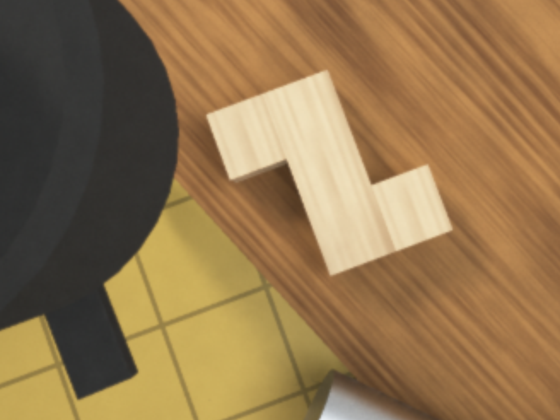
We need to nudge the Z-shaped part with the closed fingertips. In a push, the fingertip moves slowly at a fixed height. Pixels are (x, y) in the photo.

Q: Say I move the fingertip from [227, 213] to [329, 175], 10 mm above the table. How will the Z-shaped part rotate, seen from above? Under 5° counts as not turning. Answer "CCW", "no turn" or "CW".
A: no turn
